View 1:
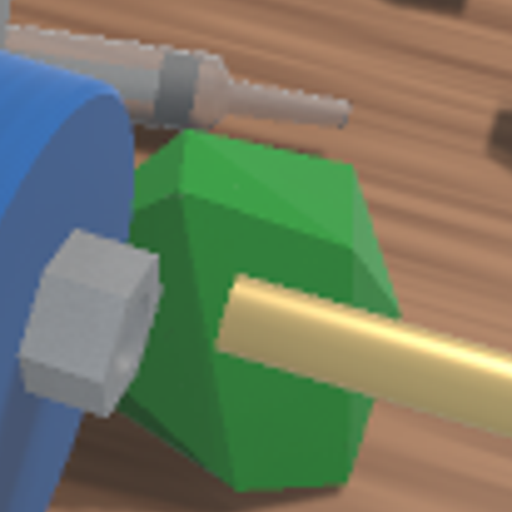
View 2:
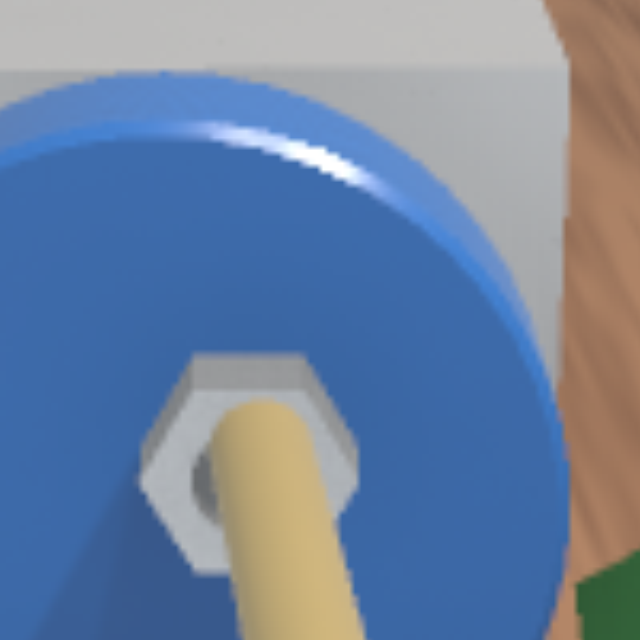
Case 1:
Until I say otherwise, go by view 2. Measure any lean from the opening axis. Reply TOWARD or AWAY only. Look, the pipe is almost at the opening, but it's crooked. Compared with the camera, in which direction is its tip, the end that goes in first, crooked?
TOWARD

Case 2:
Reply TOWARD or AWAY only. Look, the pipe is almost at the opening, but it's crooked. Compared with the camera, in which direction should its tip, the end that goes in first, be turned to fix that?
AWAY

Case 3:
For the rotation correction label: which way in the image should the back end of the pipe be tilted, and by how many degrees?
Left, 4°

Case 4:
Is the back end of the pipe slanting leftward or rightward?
It slants rightward.

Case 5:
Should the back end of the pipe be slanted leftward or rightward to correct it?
It should be slanted leftward.

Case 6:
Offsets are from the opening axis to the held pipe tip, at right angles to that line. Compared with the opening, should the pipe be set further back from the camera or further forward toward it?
Further back

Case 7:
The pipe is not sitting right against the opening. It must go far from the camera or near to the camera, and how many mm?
Far from the camera, by 6 mm.

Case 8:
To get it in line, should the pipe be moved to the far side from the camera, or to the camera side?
To the far side from the camera, 6 mm.

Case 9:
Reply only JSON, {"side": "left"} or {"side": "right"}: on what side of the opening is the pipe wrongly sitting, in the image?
{"side": "right"}
